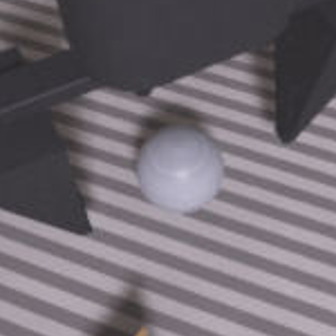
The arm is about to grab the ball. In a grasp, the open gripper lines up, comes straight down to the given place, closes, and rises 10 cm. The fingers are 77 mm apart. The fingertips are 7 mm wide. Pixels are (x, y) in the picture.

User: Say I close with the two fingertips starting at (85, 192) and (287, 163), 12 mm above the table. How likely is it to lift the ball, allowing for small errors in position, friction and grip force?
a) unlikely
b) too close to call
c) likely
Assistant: c
